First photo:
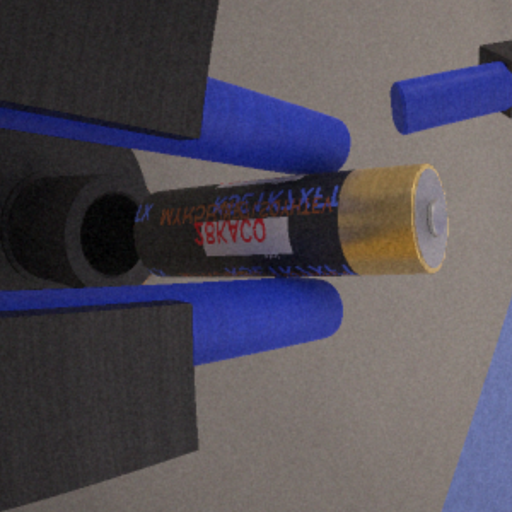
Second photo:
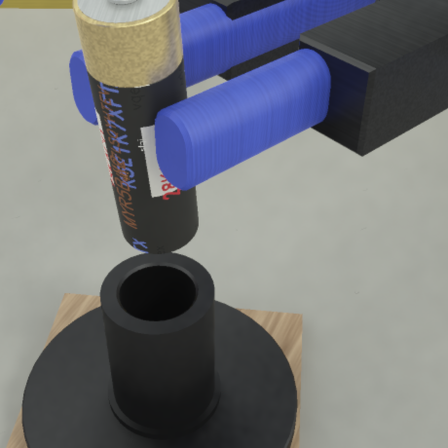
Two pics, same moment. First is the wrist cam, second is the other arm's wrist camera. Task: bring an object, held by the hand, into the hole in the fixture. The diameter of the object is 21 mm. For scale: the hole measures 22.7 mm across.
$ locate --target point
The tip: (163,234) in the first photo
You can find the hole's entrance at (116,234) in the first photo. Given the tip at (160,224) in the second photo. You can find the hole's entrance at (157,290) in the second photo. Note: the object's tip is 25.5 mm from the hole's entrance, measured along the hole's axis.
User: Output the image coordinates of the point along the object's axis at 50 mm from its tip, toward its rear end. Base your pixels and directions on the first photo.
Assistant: (338,223)
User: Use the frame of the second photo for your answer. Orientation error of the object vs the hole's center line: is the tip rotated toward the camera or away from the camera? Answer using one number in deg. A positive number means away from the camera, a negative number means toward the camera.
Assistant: 9
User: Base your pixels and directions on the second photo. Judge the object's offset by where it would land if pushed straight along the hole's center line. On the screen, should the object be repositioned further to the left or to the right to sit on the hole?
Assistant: It should be repositioned further to the left.
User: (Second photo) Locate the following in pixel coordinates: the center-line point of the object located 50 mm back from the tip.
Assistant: (137,76)
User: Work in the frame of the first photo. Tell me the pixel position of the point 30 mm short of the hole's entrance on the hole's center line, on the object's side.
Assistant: (179,241)
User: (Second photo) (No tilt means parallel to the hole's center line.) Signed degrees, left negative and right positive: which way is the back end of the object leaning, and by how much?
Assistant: -3°
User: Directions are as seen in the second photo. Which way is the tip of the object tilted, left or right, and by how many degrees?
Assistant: Right, 3 degrees
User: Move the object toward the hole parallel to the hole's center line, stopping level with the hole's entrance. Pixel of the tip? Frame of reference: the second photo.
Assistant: (164,290)
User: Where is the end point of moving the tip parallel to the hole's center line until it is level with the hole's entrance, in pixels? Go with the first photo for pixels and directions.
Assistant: (111,229)
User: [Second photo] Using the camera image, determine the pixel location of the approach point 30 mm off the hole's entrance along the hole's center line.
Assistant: (151,211)
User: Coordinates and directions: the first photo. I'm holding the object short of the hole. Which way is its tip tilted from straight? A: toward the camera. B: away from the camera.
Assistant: A
